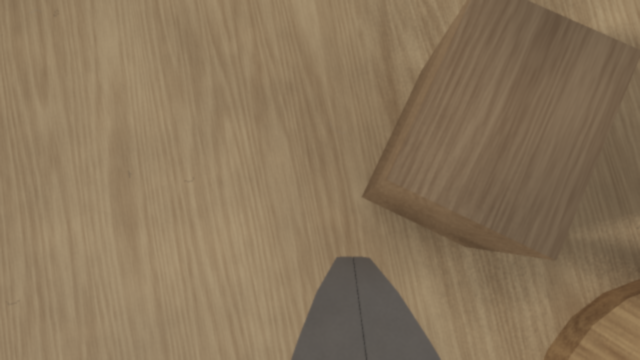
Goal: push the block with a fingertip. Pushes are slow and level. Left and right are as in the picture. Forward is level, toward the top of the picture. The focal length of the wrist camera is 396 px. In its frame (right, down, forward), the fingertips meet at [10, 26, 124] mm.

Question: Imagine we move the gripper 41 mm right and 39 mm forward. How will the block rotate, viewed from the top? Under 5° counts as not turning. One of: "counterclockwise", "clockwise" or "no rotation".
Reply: no rotation

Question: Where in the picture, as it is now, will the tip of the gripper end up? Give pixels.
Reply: [478, 142]

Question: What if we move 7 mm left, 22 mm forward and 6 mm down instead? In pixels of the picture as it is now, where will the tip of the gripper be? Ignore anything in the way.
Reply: [330, 194]

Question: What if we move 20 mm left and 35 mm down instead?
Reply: [294, 255]

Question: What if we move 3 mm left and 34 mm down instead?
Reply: [337, 257]
